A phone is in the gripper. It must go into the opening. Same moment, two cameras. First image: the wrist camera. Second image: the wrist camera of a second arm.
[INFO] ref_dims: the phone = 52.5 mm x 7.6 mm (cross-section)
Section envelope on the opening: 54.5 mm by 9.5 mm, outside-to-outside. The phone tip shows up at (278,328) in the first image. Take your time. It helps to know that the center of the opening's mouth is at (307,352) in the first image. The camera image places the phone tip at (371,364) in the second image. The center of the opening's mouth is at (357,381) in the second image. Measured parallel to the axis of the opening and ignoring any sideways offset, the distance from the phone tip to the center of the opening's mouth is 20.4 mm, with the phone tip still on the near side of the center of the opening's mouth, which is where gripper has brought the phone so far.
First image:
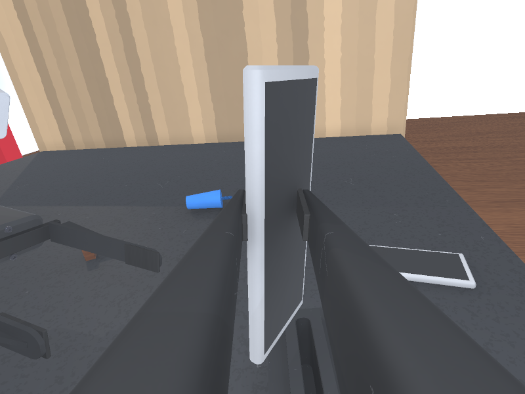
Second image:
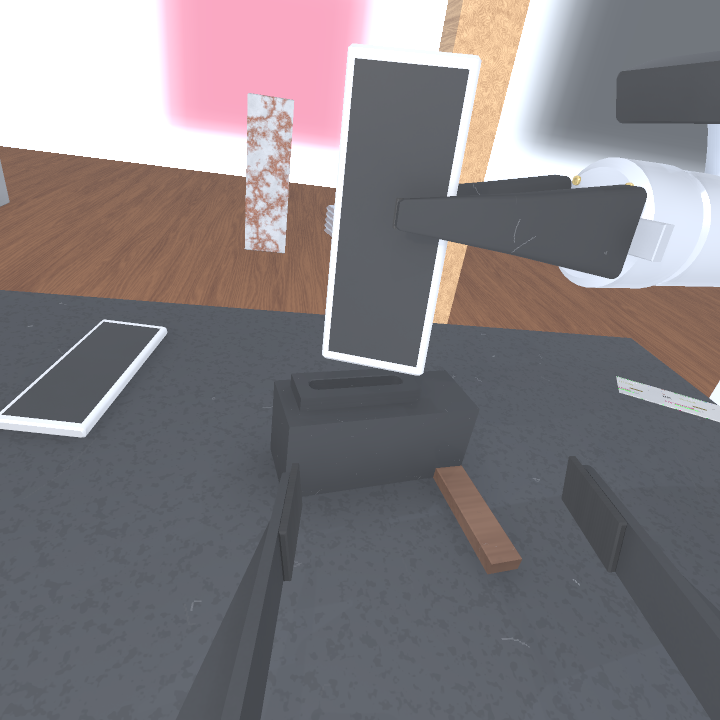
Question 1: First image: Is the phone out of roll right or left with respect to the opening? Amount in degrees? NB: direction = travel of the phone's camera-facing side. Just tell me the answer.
Left, 31 degrees

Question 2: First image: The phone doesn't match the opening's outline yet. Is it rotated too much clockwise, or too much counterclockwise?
It's rotated too much clockwise.

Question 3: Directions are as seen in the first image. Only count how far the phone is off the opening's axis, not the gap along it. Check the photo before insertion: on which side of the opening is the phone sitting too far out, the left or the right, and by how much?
The left, 15.6 mm

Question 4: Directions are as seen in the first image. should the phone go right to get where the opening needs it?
yes

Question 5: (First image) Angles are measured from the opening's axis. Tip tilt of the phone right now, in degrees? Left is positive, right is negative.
+5°

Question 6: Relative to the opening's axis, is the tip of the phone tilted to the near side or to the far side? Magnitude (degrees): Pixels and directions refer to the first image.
0 degrees

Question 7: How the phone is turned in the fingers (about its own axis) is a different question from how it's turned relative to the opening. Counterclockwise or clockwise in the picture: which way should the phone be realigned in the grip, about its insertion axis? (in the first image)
counterclockwise

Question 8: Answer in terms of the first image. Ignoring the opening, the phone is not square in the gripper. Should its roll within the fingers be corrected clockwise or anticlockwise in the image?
Anticlockwise

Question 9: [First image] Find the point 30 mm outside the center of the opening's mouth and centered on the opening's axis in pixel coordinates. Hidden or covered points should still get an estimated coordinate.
(305,313)

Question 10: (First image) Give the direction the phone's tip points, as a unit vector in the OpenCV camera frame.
[0.00, 0.92, 0.40]

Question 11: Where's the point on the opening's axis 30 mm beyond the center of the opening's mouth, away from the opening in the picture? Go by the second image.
(365,333)

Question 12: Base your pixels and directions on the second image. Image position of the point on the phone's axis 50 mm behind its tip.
(384,268)

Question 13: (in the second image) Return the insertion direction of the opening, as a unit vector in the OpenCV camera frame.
[-0.14, 0.86, 0.50]

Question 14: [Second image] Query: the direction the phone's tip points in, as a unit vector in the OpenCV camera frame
[-0.11, 0.90, 0.42]

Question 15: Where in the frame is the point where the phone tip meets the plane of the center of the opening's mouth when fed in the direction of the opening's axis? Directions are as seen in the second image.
(366,397)

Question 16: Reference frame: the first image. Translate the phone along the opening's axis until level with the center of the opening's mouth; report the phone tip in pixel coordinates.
(281,353)
